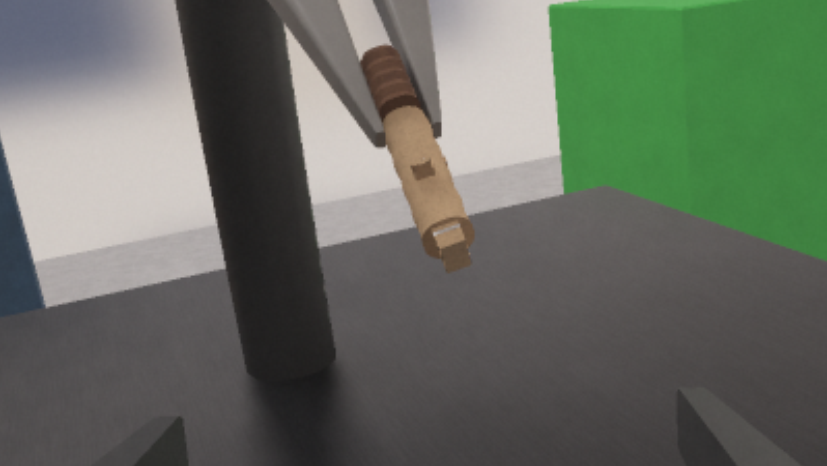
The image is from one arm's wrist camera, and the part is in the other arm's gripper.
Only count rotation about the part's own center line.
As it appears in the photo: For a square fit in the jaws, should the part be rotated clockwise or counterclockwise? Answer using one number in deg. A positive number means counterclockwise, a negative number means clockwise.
-12
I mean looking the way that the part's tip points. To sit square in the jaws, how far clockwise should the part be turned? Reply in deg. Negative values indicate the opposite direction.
-12
